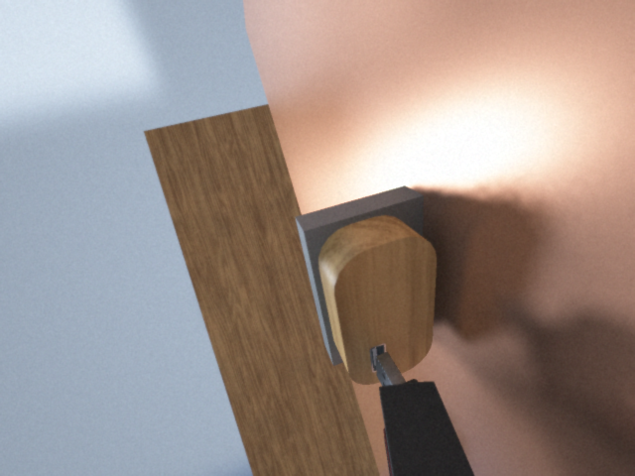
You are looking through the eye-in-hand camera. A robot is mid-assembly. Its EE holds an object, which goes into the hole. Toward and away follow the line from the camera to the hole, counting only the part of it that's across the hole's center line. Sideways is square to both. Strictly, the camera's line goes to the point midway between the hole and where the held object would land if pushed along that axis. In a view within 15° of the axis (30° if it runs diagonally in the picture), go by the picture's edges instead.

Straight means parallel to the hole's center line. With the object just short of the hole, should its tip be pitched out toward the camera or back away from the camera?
Back away from the camera
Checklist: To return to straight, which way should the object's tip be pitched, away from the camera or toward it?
The tip should be pitched 4.3° away from the camera.
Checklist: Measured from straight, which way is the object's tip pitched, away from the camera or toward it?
The tip is pitched 4.3° toward the camera.
